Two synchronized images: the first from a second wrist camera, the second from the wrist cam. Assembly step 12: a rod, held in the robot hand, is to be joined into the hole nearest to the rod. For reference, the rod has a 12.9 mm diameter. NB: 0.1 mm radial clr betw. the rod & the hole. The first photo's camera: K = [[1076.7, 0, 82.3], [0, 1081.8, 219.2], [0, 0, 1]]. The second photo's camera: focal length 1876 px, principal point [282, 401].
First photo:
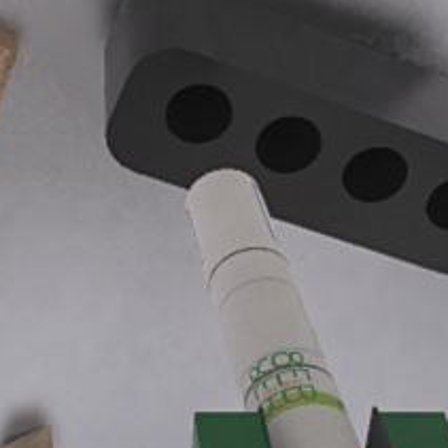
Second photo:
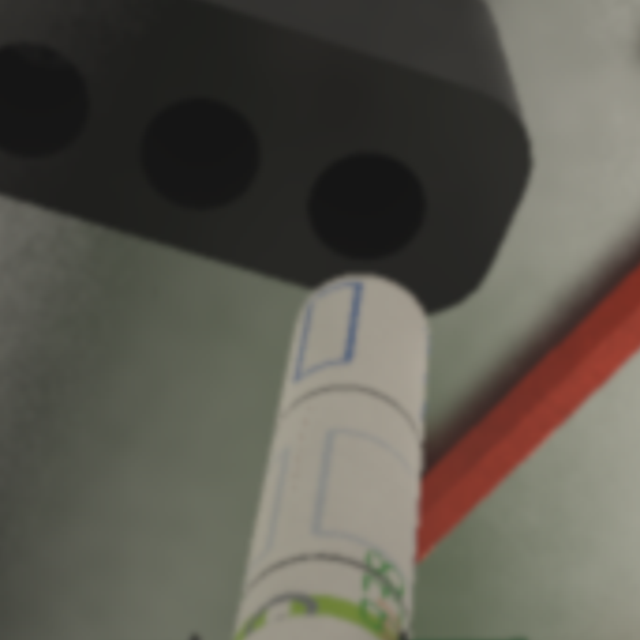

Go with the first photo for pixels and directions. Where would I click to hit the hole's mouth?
[198, 114]
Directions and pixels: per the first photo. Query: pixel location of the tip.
[222, 201]
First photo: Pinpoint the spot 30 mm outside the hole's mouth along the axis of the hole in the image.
[212, 197]
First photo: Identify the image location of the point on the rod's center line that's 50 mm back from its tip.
[295, 412]
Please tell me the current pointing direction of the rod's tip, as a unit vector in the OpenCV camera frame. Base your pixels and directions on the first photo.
[-0.09, -0.58, 0.81]
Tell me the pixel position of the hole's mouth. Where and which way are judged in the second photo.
[366, 207]
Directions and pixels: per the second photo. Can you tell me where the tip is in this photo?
[362, 336]
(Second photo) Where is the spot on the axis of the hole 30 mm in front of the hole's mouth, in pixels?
[379, 340]
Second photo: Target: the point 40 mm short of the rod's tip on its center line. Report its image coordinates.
[330, 570]
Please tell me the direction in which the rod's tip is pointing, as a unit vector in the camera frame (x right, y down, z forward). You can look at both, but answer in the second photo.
[0.10, -0.49, 0.87]
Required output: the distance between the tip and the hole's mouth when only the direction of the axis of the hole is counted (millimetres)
30.1 mm
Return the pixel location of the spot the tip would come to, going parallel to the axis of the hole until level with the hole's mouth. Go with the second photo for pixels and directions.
[351, 202]
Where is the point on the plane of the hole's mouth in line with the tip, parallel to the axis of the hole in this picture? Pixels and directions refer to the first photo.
[207, 117]
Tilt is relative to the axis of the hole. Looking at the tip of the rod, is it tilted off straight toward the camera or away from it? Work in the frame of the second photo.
Away
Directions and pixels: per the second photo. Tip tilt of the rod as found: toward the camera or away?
As found, the tip is tilted 2° away from the camera.
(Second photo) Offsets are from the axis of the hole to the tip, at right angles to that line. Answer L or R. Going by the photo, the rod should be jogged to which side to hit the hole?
R
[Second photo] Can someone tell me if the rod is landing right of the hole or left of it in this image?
It's landing left of it.
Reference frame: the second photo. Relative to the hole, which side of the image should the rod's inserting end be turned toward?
Left
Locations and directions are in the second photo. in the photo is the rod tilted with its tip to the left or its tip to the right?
right
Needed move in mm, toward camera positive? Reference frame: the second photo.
-0.7 mm
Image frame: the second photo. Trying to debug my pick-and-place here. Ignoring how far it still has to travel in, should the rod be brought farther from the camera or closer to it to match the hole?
Farther
